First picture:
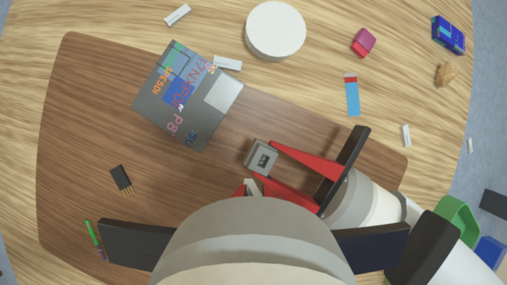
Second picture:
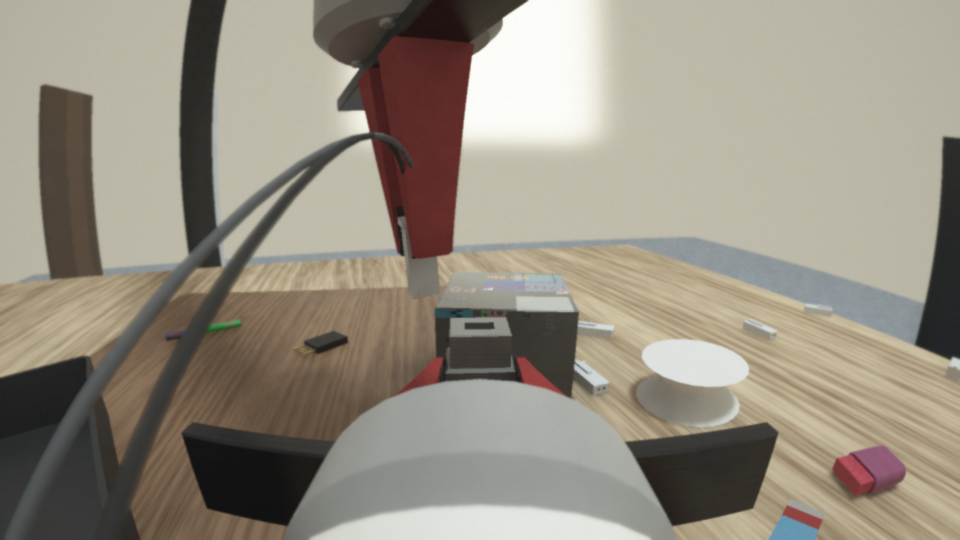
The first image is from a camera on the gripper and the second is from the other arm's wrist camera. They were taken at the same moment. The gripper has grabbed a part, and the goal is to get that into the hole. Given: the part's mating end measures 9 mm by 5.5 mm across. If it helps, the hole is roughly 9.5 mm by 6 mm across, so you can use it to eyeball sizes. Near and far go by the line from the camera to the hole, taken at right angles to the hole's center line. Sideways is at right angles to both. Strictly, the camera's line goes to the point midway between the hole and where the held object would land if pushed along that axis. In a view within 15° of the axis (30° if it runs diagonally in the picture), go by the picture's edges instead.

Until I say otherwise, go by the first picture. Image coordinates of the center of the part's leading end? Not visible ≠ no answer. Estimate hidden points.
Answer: [247, 184]
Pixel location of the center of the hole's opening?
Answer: [263, 161]
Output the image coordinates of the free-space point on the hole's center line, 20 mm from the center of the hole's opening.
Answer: [268, 169]
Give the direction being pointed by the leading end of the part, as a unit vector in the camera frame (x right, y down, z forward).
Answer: [-0.26, -0.29, 0.92]
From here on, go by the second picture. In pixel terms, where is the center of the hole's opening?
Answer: [479, 325]
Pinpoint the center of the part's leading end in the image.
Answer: [424, 293]
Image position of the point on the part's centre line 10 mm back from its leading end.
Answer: [421, 264]
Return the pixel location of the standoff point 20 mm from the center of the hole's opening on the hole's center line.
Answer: [479, 264]
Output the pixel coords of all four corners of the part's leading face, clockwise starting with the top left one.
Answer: [408, 292], [435, 286], [440, 293], [413, 299]
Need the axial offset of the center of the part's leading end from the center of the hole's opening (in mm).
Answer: 9.5
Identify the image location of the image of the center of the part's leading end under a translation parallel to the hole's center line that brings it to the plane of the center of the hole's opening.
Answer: [425, 320]
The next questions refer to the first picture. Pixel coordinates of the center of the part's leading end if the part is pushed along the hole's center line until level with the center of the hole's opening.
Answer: [246, 179]
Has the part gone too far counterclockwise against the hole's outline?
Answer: Yes
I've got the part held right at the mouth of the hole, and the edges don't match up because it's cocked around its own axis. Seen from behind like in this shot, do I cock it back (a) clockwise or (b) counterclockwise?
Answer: a
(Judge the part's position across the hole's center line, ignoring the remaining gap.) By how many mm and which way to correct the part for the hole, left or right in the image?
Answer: 16.6 mm right
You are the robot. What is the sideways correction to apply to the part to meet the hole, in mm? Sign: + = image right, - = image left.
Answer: +16.6 mm
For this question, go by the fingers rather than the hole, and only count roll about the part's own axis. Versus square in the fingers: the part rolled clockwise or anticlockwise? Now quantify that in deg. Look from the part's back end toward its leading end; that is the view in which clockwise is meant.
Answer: 8° clockwise
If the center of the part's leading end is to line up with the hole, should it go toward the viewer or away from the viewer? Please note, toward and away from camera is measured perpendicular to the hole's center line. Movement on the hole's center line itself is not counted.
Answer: Toward
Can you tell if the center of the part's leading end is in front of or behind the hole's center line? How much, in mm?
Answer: 7.5 mm behind
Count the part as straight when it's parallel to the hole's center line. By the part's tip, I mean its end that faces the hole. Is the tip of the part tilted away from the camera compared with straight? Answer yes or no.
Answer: no
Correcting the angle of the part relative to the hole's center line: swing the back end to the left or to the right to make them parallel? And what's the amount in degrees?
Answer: 5° left
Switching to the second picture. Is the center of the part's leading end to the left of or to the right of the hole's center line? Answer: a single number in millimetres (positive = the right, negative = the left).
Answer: -17.4
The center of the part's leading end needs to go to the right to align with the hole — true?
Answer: Yes
